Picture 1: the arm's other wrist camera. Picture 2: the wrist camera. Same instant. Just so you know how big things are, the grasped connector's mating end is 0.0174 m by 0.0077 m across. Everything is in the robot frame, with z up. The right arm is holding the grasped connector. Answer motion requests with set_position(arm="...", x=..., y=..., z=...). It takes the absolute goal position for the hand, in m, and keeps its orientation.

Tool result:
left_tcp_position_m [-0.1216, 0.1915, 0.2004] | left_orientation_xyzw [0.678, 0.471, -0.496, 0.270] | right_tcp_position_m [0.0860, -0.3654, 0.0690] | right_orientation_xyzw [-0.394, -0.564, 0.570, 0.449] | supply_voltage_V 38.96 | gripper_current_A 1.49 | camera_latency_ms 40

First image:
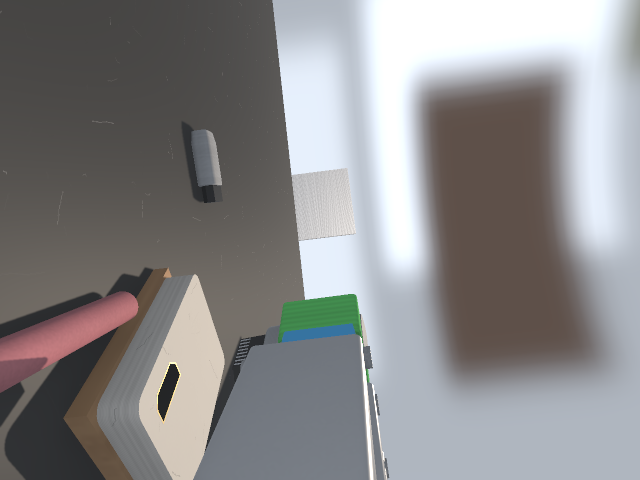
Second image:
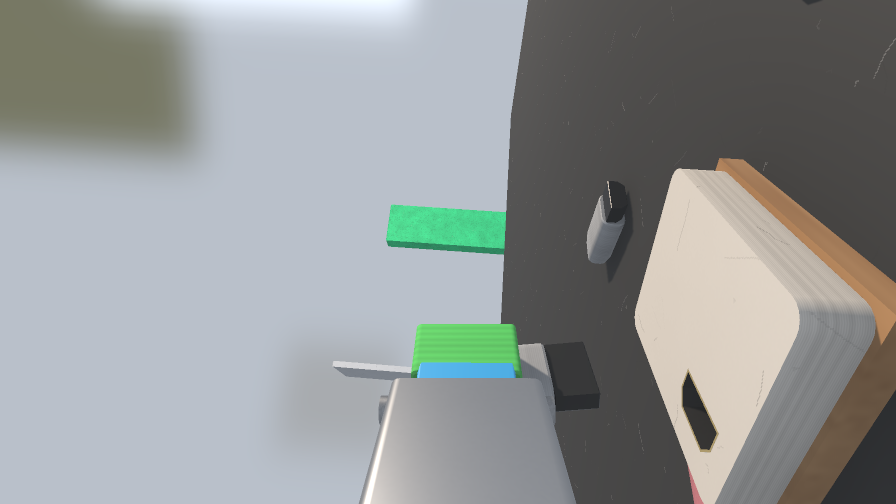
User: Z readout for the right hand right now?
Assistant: 0.0690 m
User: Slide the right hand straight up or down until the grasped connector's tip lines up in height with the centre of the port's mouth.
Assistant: set_position(arm="right", x=0.0860, y=-0.3654, z=0.0472)
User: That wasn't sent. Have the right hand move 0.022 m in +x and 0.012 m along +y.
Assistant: set_position(arm="right", x=0.1080, y=-0.3534, z=0.0690)
